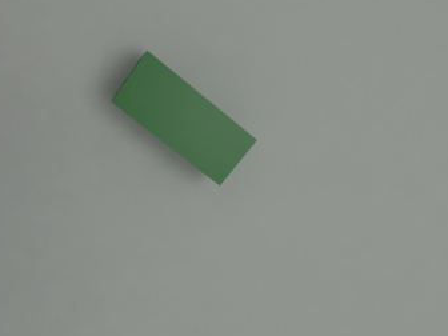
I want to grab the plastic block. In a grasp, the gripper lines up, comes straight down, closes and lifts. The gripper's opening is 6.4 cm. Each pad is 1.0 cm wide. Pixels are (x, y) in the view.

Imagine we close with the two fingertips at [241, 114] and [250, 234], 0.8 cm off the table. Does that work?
No.
